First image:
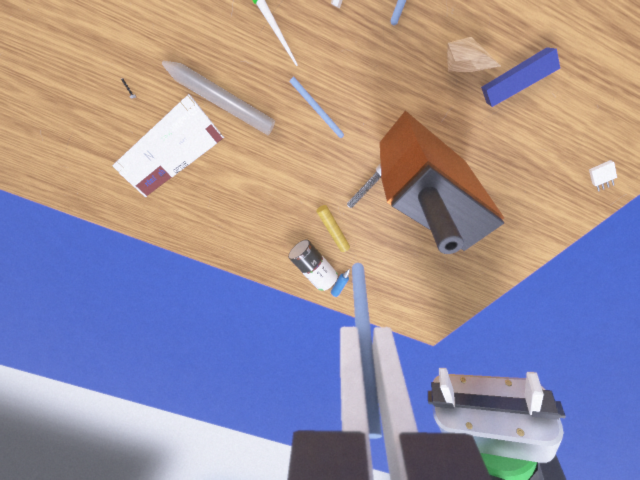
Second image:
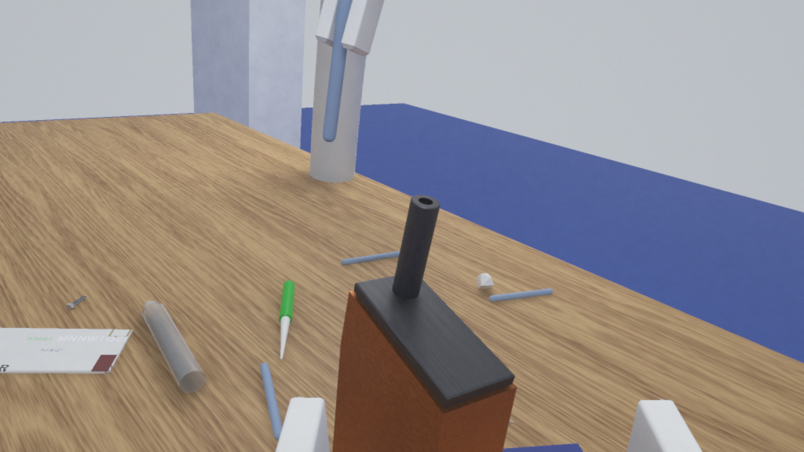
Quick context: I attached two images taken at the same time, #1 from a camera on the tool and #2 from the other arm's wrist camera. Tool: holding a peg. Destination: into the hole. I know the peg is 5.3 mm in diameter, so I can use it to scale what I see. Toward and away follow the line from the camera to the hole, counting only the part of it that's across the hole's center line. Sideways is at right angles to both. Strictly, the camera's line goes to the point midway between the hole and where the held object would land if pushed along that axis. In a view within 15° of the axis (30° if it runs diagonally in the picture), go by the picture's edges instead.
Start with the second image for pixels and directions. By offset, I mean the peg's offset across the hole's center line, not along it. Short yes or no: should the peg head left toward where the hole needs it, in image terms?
No

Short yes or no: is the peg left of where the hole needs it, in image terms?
Yes

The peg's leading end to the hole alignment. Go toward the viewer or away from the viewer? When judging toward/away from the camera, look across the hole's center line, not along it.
toward

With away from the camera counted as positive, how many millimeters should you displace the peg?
-16.5 mm
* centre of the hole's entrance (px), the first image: x=451, y=245
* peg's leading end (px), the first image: x=357, y=264
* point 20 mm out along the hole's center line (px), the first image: x=466, y=279
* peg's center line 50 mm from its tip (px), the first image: x=367, y=383
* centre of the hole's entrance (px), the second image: x=425, y=201
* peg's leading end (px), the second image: x=328, y=141
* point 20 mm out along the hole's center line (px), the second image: x=436, y=153
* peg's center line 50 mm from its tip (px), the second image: x=344, y=9
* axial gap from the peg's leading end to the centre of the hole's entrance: 10.7 mm
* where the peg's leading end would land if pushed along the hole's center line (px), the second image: x=325, y=166
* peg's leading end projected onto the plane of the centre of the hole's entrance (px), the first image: x=356, y=247

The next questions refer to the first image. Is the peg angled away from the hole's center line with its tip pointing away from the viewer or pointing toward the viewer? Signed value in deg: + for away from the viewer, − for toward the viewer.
0
